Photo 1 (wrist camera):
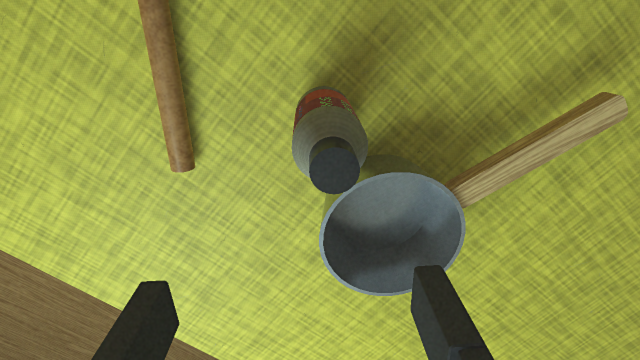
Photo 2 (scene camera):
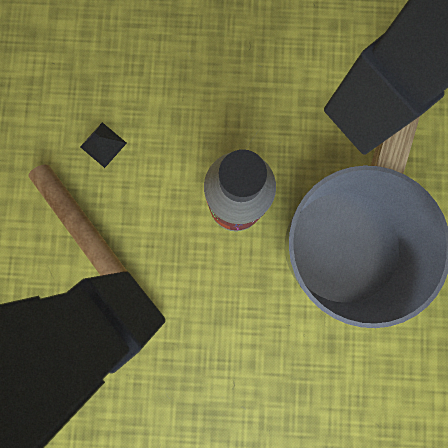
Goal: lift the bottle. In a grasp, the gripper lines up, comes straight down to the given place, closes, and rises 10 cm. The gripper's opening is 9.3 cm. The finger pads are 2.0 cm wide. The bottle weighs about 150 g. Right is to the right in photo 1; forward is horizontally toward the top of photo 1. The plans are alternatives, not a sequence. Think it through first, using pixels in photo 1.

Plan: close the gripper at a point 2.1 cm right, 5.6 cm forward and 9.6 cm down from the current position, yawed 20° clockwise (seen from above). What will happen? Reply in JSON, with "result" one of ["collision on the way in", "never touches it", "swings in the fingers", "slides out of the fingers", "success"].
Open fingertips: (252, 76) and (404, 123)
Their height above the table: 10.3 cm
Way in: clear.
Between the pads: nothing. They close 0.4 cm to the side of it.
Answer: {"result": "never touches it"}

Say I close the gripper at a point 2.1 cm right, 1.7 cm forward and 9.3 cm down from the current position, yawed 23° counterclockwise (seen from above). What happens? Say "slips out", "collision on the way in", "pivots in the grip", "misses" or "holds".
Open fingertips: (266, 195) and (402, 133)
Their height above the table: 10.6 cm
Way in: clear.
The fingers overlap it by 2.4 cm from their tips.
Width at the pads: 3.0 cm
Once gripped, the pads press on it about 30° from head-on.
Weight: about 150 g
Center of mass: (327, 132), 0.5 cm horizontally from the middle of where it's gripped
The pads can hold that.
Answer: holds

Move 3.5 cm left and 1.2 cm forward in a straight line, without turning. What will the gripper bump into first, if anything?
Path of the gripper's tip: (293, 296) to (198, 273)
Height above the table: 19.9 cm to 19.9 cm
Nothing is in the way.
Answer: Nothing

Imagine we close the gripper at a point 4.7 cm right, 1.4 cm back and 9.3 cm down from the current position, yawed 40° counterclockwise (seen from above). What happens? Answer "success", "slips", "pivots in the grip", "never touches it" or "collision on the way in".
Open fingertips: (317, 248) and (427, 163)
Their height above the table: 10.6 cm
Way in: clear.
Between the pads: nothing. They close 1.9 cm to the side of it.
Answer: never touches it

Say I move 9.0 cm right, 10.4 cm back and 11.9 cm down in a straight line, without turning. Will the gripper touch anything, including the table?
Path of the gripper's tip: (293, 296) to (409, 286)
Height above the table: 19.9 cm to 7.9 cm
Nothing is in the way.
Answer: No.
